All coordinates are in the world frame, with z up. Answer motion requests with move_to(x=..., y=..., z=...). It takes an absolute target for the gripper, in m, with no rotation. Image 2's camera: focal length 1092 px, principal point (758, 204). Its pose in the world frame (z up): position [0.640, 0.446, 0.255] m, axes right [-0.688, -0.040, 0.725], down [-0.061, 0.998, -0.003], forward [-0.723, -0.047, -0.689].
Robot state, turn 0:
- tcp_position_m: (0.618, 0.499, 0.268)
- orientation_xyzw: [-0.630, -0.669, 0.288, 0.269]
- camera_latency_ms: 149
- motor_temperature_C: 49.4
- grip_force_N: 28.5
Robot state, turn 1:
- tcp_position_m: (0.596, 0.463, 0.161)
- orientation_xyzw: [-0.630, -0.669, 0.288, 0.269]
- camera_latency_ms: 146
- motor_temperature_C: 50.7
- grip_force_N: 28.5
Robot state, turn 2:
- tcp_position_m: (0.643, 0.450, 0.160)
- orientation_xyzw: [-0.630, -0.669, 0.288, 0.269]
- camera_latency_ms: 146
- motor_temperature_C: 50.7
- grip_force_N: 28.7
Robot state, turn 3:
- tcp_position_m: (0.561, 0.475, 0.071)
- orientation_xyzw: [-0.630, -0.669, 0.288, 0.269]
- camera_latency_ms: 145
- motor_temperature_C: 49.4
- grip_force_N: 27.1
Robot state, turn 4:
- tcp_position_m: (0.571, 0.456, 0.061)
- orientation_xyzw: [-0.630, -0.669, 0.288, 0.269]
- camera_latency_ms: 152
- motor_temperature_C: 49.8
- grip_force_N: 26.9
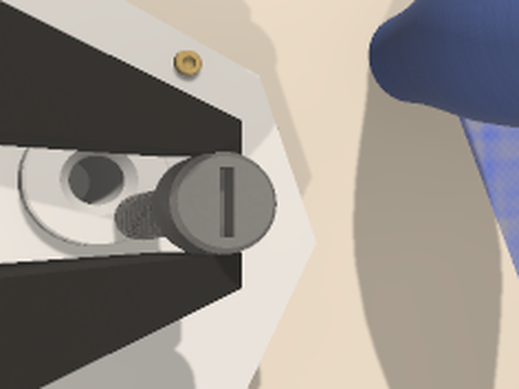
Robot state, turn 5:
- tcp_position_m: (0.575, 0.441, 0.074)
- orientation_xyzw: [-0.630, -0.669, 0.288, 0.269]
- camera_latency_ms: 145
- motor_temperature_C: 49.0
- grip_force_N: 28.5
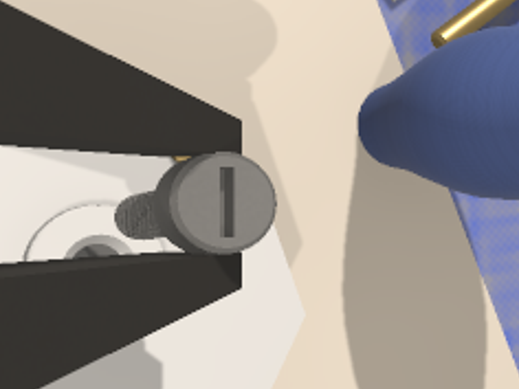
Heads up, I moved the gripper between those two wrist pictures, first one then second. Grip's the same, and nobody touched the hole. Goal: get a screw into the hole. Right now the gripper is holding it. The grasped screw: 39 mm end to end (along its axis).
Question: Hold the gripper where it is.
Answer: move_to(x=0.575, y=0.441, z=0.074)

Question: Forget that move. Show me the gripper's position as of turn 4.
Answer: (0.571, 0.456, 0.061)
